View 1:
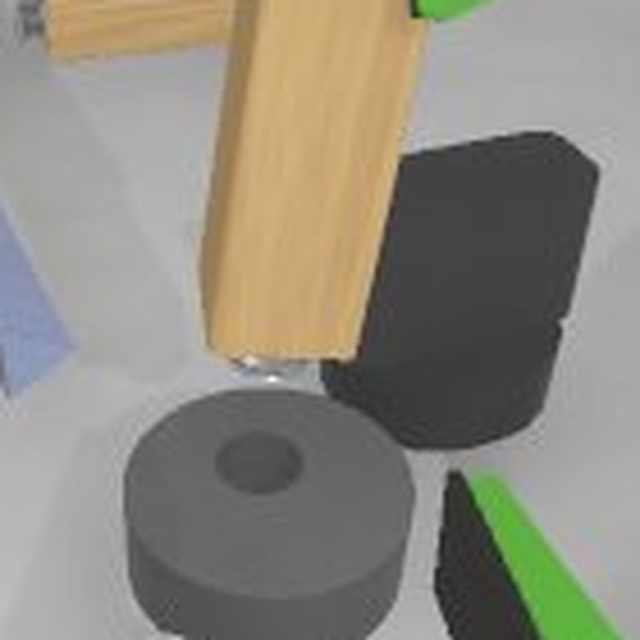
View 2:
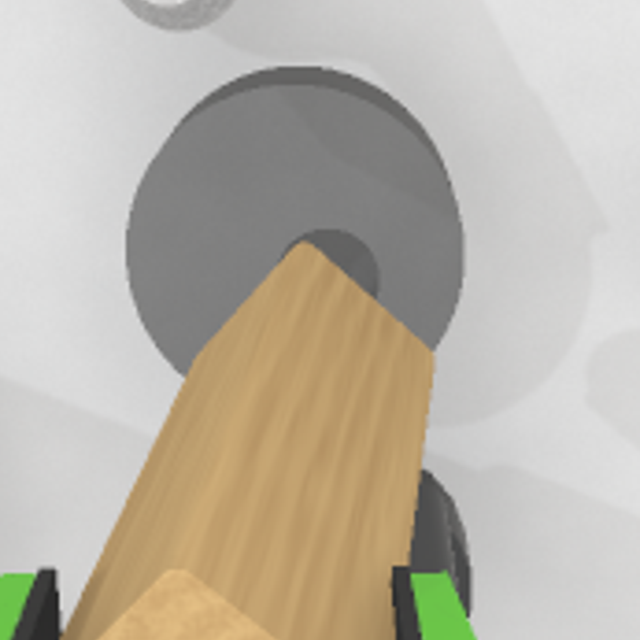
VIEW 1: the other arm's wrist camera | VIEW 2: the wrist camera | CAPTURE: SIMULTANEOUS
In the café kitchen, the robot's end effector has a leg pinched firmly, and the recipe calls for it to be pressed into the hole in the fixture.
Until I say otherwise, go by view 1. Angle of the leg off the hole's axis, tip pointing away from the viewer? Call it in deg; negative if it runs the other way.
1
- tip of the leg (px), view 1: (266, 353)
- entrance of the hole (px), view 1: (259, 462)
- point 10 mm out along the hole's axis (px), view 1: (261, 423)
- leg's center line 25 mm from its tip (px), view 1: (287, 238)
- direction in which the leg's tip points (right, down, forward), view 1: [-0.09, 0.69, 0.72]
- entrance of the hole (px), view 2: (327, 280)
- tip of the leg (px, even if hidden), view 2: (321, 334)
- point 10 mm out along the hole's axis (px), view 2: (326, 298)
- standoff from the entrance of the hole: 27 mm
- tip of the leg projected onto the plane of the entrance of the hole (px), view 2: (325, 281)
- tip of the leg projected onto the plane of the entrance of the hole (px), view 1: (261, 462)
